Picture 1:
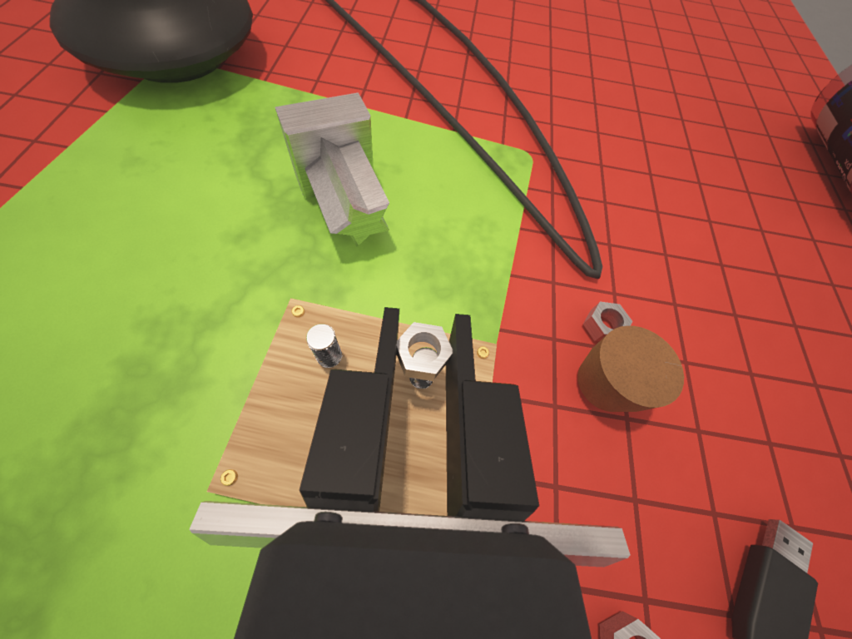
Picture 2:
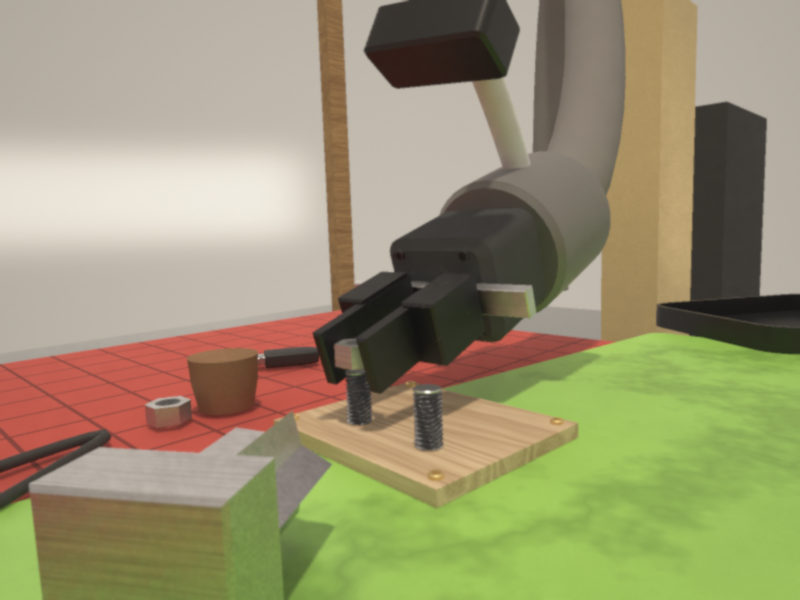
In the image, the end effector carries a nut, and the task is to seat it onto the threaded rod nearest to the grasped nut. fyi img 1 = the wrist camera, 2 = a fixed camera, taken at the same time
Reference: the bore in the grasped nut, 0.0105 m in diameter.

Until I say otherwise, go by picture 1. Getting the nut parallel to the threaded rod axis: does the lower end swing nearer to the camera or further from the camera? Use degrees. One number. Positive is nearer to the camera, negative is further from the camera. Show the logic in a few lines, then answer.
If it were straight, the nut would be seen about 20° from end-on
It's seen about 20° from end-on
Its top leans 20 - 20 = 0°
Final answer: 0
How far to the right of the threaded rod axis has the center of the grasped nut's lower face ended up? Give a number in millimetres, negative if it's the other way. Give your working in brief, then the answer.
Lower end at [422, 356], threaded rod at [426, 359]
Gap along the axis ≈ 2.5 mm
Pushed straight on, it lands at [421, 358]
Its miss has a component of 4.5 px to the left
Scale that way ≈ 2.92 px/mm
Offset = 4.5 / 2.92 = 1.5 mm
Final answer: -1.5
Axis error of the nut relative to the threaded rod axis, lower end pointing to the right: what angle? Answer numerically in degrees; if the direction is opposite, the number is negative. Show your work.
Lower end at [422, 356]
10 mm back along its center line: [424, 345]
If it were straight, that would be at [424, 345]
The difference has a component of 0.0 px to the right
At about 3.21 px/mm, that's 0.0 / 3.21 = 0.0 mm
Its top leans asin(0.0 / 10) = 0° that way
Final answer: 0
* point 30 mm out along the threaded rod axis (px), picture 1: [436, 322]
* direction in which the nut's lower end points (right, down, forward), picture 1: [-0.09, 0.43, 0.90]
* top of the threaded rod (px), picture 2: [357, 370]
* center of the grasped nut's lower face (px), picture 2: [359, 364]
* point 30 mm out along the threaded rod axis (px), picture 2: [354, 291]
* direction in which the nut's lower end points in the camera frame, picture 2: [0.03, 0.99, 0.12]
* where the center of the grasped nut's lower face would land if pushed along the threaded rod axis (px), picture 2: [360, 370]
